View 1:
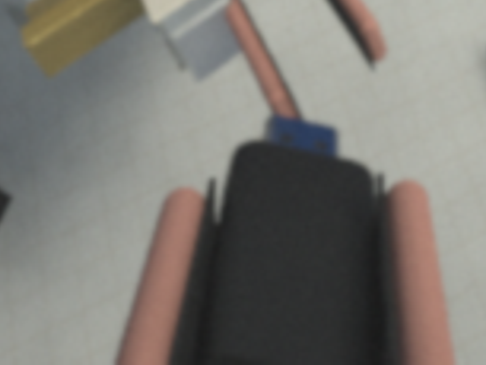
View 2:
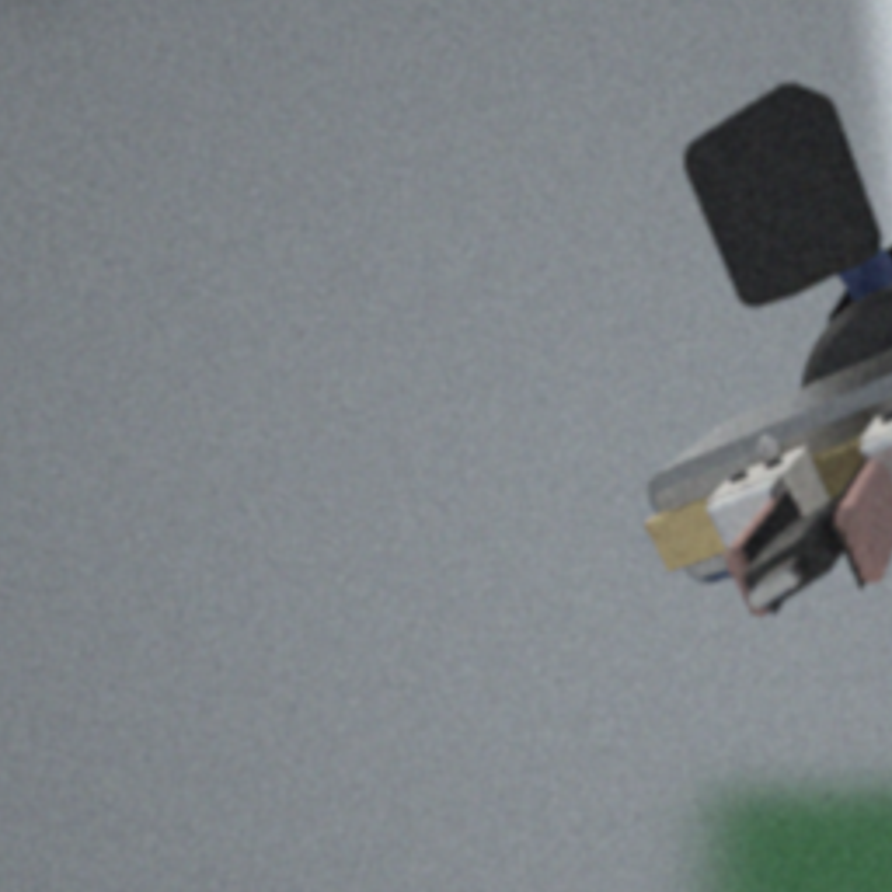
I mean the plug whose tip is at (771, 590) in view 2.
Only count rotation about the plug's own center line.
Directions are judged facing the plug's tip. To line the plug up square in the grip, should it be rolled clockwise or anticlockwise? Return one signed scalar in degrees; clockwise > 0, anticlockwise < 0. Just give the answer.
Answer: +14
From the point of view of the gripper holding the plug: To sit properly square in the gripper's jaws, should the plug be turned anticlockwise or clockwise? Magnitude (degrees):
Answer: Anticlockwise, 14°
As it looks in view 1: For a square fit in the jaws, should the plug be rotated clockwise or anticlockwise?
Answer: Anticlockwise
